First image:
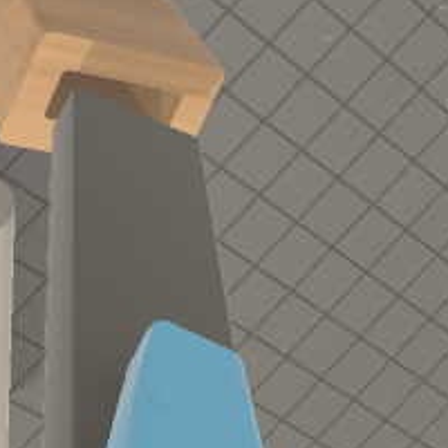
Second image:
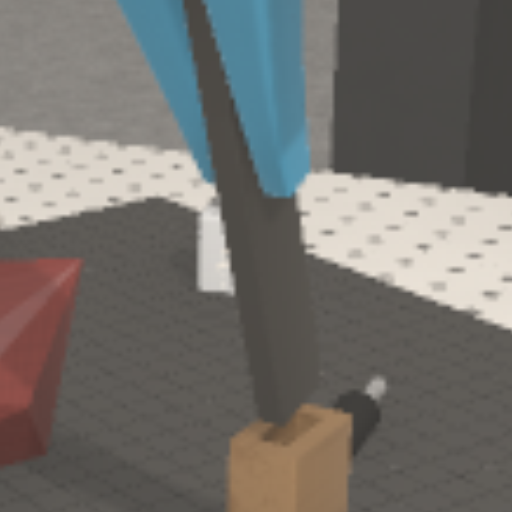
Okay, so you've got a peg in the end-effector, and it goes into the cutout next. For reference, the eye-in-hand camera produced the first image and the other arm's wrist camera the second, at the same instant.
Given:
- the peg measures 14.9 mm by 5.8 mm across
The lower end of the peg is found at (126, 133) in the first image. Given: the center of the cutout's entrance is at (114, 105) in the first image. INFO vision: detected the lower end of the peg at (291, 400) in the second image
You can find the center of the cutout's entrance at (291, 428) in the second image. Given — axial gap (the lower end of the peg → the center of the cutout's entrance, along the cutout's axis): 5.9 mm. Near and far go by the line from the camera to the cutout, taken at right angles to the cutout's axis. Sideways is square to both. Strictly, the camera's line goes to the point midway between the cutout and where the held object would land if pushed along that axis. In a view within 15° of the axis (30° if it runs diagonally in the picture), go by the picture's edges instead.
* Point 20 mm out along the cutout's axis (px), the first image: (179, 212)
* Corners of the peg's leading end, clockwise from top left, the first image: (76, 88), (195, 139), (174, 177), (56, 128)
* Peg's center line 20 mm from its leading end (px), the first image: (133, 230)
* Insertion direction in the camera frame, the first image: [-0.38, -0.37, 0.85]
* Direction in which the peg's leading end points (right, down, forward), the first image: [-0.09, -0.26, 0.96]
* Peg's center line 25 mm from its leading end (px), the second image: (273, 290)
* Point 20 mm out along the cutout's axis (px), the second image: (295, 326)
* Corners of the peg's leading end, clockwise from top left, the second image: (298, 374), (321, 380), (283, 427), (259, 420)
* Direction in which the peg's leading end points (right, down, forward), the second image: [0.23, 0.76, 0.60]
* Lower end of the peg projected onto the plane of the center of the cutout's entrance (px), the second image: (289, 429)
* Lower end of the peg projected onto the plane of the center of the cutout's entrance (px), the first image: (108, 104)
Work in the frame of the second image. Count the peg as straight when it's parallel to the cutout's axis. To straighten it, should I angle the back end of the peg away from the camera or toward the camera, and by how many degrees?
Away from the camera, 17 degrees
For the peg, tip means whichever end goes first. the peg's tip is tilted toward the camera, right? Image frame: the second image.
no
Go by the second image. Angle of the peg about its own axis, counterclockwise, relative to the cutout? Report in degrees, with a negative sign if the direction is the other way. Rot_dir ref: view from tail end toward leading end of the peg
-3
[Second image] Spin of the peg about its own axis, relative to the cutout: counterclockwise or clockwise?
Clockwise
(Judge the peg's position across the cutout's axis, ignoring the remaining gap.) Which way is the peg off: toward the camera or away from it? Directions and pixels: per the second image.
Toward the camera, 0.7 mm.
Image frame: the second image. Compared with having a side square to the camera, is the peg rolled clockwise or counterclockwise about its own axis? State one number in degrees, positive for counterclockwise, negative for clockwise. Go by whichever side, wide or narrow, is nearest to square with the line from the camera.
-36
